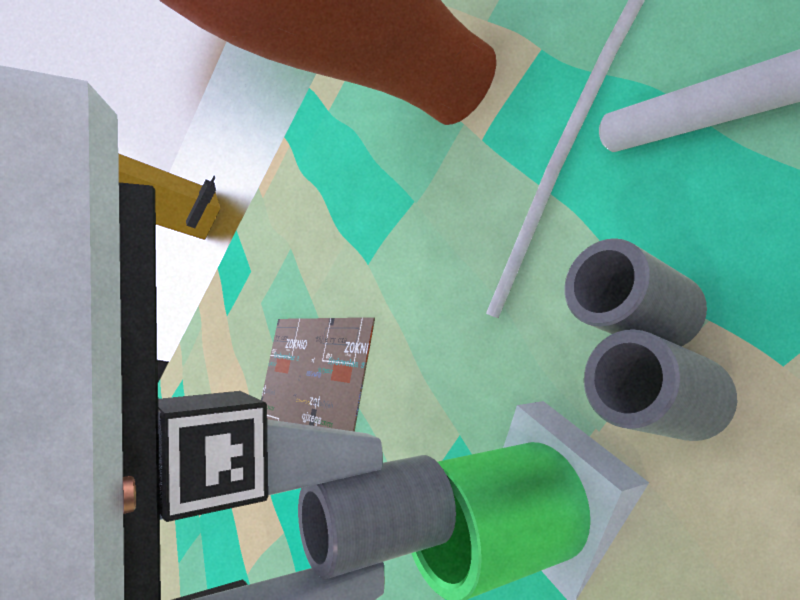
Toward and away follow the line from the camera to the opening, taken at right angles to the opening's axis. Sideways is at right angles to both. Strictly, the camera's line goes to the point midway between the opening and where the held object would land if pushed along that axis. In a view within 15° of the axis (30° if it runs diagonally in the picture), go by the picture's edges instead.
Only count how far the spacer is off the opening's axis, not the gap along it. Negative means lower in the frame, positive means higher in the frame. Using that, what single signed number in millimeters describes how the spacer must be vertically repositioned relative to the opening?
-6.8 mm

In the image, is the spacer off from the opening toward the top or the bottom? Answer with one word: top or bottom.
top
